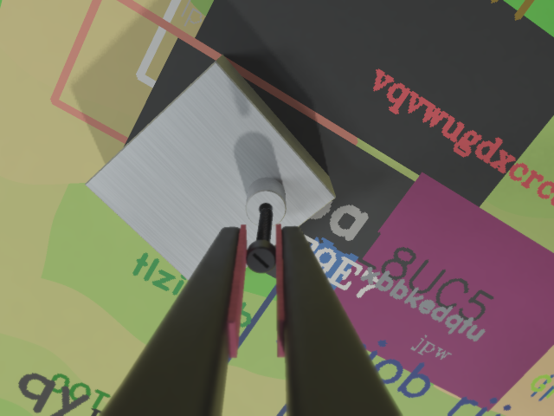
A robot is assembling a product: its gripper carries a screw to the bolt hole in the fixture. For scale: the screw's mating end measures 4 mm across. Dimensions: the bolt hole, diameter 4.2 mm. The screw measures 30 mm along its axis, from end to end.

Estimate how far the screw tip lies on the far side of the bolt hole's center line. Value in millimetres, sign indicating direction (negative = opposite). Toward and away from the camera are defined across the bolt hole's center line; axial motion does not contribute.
-2.0
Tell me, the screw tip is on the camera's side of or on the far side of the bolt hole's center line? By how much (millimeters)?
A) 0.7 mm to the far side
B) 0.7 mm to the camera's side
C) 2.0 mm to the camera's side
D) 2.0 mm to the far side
C
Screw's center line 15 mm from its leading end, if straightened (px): x=265, y=234
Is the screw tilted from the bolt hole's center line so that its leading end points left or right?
Right
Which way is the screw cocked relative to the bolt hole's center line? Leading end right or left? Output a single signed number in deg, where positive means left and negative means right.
-2
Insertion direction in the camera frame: [-0.01, -0.38, 0.93]
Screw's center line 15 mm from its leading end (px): x=263, y=235
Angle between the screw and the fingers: 2 deg
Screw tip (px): x=266, y=213
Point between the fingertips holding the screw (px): x=261, y=238
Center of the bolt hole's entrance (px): x=265, y=209
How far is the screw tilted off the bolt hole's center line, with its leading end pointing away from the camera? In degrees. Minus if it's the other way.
0
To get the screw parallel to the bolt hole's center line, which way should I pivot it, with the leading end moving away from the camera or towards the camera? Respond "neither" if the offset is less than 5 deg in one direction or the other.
neither
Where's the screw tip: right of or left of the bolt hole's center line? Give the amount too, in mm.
0.3 mm right
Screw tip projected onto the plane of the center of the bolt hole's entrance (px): x=266, y=203
